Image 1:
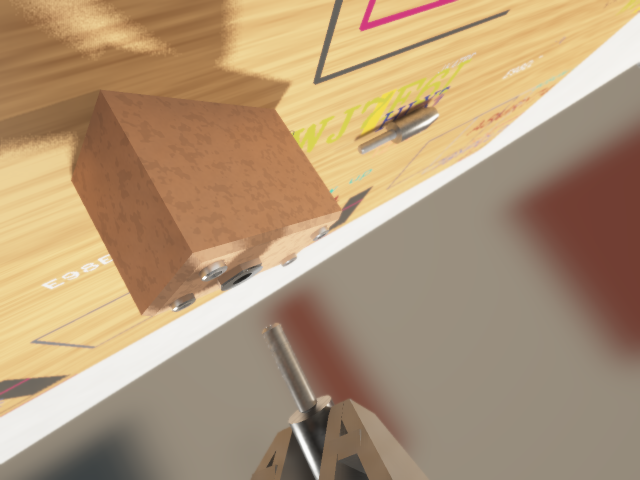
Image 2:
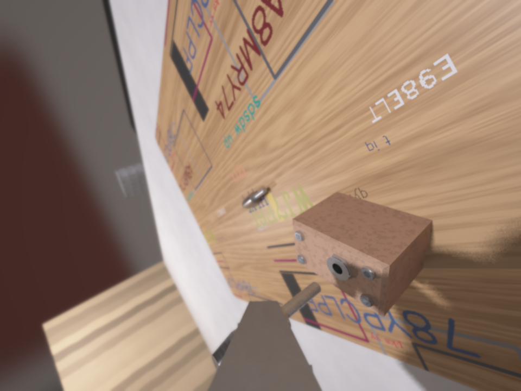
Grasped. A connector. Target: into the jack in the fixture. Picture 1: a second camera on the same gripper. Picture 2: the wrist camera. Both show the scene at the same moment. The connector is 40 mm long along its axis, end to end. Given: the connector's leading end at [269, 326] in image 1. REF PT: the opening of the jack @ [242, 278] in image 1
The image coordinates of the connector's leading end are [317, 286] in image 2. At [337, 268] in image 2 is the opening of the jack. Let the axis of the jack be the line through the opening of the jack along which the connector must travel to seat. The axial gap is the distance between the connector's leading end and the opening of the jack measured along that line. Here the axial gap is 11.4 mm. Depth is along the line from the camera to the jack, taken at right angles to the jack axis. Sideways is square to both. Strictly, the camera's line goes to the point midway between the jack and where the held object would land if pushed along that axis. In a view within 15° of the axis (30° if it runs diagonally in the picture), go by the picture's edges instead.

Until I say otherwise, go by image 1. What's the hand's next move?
Tilt the connector's rear end 5° to the right and 4° nearer to the camera, pivoting on its tip. Then guide it straight in.
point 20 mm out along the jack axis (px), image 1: [292, 363]
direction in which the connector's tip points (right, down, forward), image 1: [-0.46, -0.88, 0.12]
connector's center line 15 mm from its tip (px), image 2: [287, 310]
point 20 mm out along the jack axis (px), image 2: [300, 301]
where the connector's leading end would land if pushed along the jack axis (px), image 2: [337, 268]
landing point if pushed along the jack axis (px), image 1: [242, 278]
